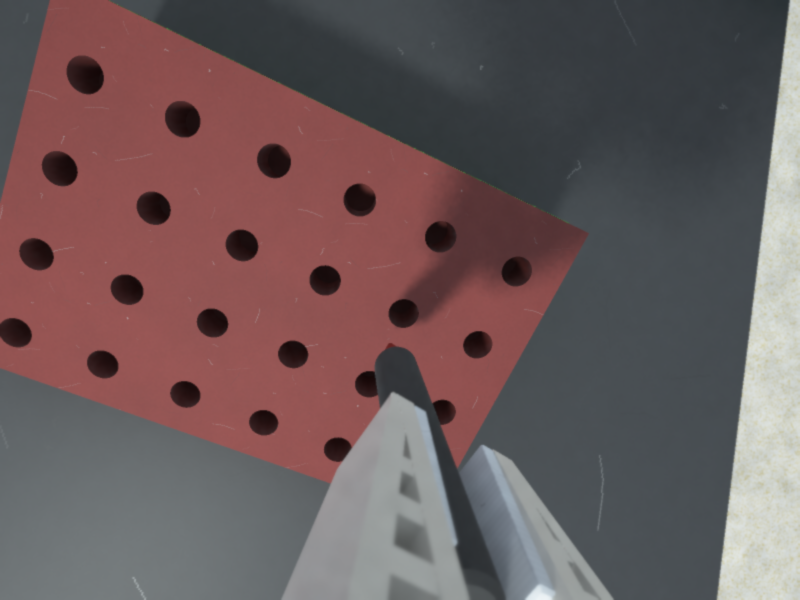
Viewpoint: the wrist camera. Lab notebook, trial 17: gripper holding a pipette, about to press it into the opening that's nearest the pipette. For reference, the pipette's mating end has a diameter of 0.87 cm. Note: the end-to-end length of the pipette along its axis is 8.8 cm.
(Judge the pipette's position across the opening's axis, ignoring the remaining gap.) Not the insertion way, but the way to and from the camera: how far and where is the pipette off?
6 mm too far from the camera

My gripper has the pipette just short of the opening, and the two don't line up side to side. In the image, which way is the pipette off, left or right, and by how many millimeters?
Left, 6 mm

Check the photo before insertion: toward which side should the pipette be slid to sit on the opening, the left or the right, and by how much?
The right, 6 mm

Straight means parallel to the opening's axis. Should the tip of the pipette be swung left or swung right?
It should be swung right.

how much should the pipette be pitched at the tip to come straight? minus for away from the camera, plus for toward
+2.4°

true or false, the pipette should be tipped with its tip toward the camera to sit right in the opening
true

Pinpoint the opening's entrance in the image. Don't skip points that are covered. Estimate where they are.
(403, 313)

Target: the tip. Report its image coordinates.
(390, 345)

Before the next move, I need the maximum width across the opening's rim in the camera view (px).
30 px

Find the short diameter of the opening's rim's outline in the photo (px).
29 px

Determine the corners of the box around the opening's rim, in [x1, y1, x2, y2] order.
[388, 299, 418, 327]

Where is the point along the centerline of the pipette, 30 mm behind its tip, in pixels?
(401, 389)

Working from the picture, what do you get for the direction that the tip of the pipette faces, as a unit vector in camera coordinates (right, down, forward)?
[-0.08, -0.22, 0.97]

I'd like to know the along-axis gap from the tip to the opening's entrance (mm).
9 mm

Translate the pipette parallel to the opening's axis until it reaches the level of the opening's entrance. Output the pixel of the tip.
(388, 334)

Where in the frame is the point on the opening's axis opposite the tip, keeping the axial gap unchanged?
(406, 323)
